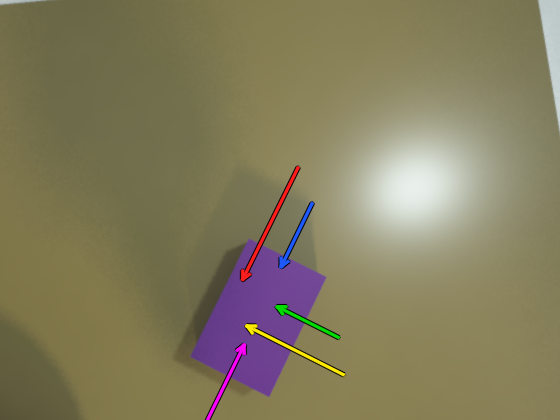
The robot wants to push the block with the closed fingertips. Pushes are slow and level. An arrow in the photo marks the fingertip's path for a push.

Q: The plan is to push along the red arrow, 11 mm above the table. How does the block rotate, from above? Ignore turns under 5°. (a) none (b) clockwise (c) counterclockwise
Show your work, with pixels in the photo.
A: The push goes from (298, 167) to (242, 279).
In the photo, it goes mostly down.
The center of mass is at (258, 313).
The push's line passes left of the center of mass.
Pushing down, left of the center of mass, turns it counterclockwise.
Answer: c
